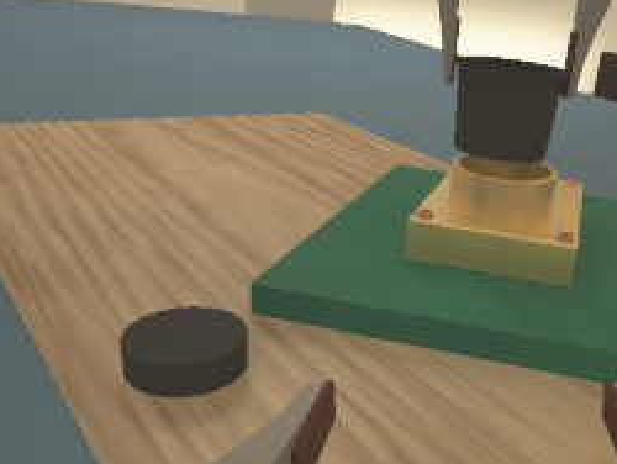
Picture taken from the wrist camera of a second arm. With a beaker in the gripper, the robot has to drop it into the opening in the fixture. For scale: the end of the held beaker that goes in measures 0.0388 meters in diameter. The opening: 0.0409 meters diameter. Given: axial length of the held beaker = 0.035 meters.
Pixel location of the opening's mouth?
[505, 166]
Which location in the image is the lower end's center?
[499, 150]
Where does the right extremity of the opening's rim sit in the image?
[552, 172]
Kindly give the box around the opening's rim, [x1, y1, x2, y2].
[457, 153, 552, 180]
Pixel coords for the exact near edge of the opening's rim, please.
[503, 178]
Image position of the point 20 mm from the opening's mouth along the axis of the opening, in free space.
[512, 119]
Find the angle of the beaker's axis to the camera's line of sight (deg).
77
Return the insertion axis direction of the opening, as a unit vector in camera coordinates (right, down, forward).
[-0.12, 0.91, 0.40]
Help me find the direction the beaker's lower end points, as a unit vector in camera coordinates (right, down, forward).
[-0.12, 0.91, 0.39]
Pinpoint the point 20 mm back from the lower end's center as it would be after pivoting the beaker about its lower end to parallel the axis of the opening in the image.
[506, 102]
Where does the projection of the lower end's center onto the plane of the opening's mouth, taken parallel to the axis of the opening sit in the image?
[497, 166]
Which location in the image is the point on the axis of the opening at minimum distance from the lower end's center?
[507, 150]
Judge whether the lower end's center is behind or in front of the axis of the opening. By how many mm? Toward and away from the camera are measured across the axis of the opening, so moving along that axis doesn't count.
Unclear from this view: probably between 4 mm in front and 15 mm behind. I'd look again from closer, or from another side.
